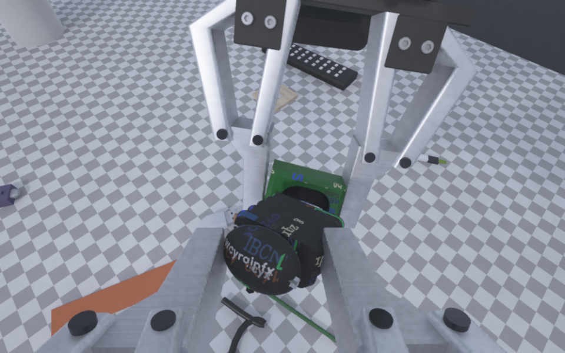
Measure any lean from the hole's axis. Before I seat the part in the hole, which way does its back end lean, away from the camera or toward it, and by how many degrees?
Toward the camera, by 11 degrees.

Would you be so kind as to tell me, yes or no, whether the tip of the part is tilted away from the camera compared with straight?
Yes

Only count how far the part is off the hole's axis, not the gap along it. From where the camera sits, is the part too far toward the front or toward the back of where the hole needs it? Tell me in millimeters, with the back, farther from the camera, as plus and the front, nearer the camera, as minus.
+2.5 mm

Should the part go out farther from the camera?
No

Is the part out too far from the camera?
Yes

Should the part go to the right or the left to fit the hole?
It should go to the left.

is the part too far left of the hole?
no

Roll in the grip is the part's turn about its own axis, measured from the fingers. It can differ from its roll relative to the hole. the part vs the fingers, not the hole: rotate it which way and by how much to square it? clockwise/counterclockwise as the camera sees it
counterclockwise, 14°

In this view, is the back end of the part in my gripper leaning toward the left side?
Yes

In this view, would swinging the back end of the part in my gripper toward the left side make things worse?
Yes

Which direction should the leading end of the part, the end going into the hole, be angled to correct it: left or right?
left
